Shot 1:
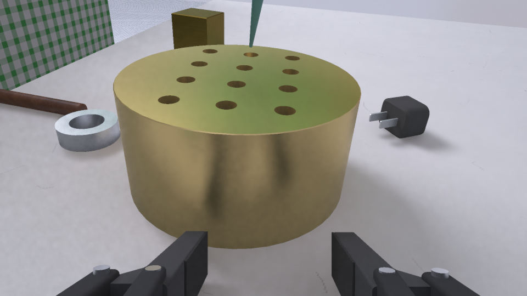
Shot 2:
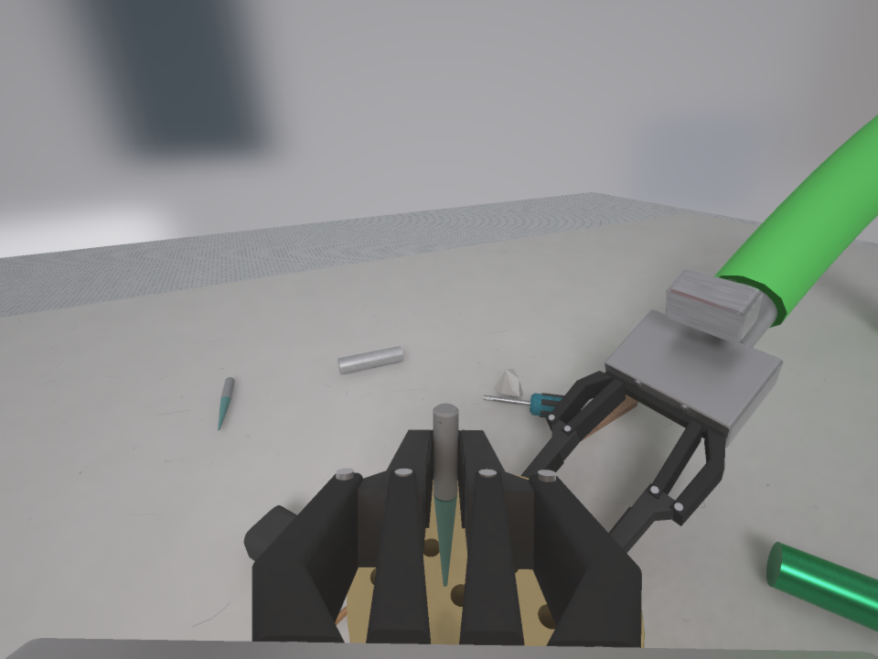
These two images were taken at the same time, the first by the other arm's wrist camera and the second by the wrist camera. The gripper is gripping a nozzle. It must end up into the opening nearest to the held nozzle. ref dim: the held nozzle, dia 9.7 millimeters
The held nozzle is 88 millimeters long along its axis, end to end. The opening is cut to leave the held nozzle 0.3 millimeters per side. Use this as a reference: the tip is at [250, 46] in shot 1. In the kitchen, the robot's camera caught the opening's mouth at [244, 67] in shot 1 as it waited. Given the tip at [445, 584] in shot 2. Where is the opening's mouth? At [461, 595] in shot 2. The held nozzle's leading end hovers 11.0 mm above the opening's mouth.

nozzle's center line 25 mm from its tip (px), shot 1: [256, 4]
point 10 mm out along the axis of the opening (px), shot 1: [245, 51]
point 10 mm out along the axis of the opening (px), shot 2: [461, 582]
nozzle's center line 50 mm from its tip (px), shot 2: [445, 491]
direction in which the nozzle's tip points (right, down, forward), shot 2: [0.00, 0.95, 0.32]
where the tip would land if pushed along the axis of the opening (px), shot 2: [445, 599]
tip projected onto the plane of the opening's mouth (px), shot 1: [250, 64]
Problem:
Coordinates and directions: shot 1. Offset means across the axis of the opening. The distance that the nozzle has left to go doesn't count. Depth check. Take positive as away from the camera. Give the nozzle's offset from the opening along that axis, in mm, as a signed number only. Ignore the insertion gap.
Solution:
+6.7
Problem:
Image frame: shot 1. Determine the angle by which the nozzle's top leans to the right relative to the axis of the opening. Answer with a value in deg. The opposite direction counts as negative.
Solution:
6
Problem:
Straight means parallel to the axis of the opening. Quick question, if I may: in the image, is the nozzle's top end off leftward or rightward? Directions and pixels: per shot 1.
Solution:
It is off 6° rightward.
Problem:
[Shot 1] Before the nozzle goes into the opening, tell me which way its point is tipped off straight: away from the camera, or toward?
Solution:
Away
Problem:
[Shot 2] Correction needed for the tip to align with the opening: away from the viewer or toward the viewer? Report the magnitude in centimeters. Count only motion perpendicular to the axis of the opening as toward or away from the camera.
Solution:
away, 0.19 cm
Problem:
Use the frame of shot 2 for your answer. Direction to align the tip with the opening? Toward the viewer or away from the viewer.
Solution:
away
